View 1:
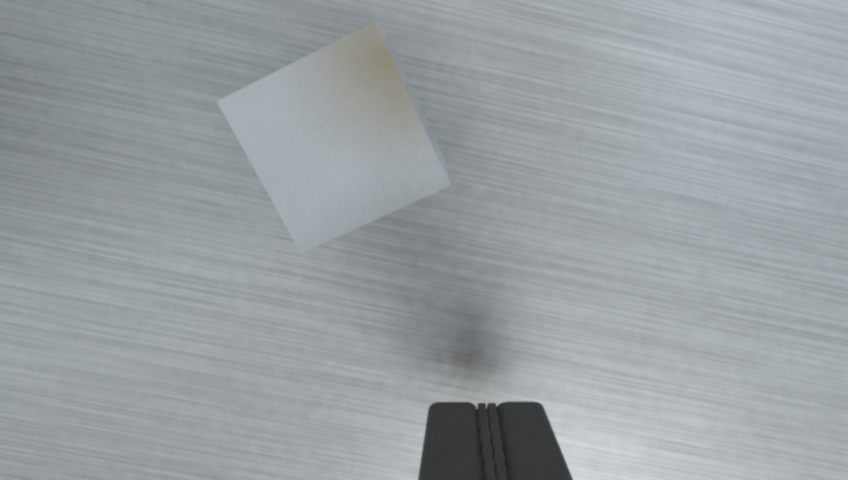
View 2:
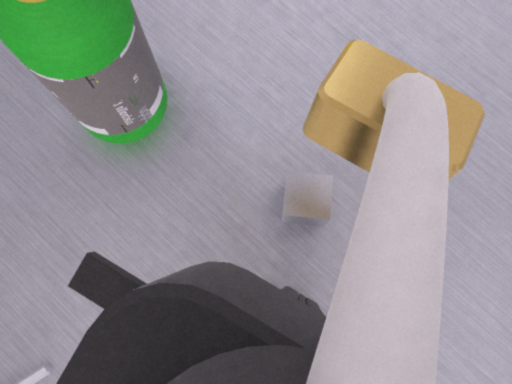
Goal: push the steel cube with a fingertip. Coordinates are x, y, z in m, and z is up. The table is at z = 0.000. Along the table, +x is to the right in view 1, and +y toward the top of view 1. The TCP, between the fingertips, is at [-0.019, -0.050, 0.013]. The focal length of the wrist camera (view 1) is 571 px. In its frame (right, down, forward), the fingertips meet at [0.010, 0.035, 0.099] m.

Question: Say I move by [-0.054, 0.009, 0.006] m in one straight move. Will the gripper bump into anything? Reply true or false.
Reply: false
